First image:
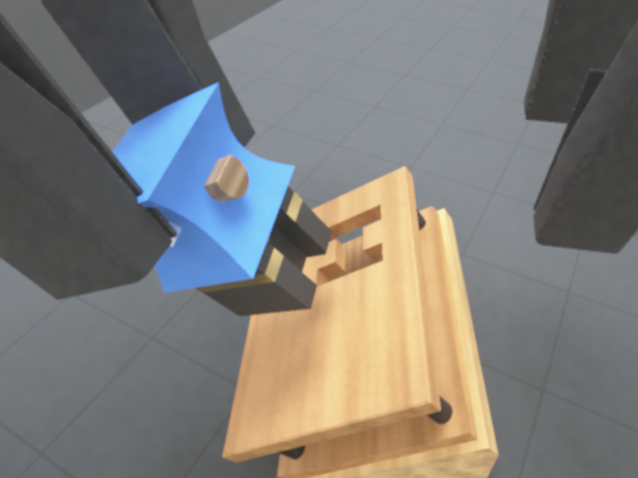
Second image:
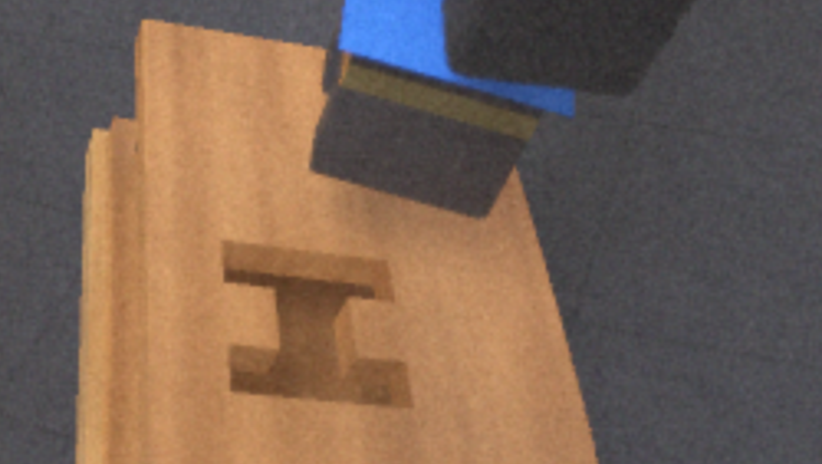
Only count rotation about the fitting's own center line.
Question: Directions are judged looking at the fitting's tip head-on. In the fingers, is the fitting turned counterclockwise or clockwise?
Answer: Counterclockwise
